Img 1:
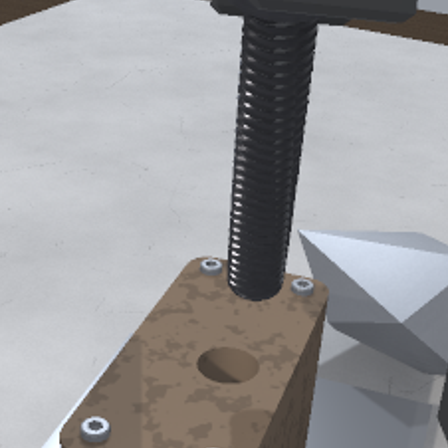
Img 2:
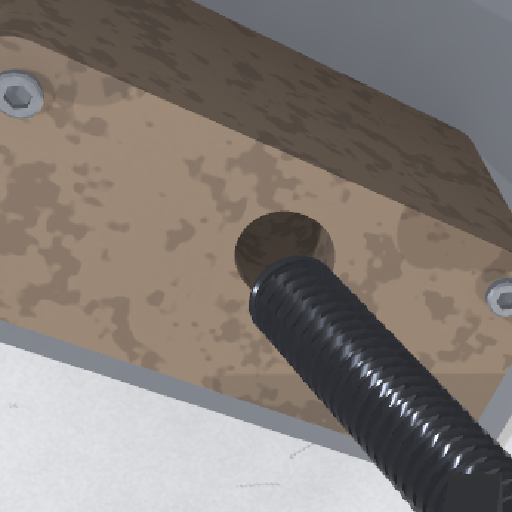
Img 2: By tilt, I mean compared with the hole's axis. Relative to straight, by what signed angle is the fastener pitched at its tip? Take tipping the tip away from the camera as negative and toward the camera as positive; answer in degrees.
+7°
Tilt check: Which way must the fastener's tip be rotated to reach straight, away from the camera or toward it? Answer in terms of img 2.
The tip must be rotated 7° away from the camera.
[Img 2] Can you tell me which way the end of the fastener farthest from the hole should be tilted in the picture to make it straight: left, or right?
Left
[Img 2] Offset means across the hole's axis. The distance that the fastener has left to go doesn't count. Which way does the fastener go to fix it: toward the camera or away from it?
Away from the camera, 3.8 mm.
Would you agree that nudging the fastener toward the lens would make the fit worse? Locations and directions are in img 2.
Yes
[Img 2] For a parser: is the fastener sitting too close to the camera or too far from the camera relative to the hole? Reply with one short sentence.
It is too close to the camera.
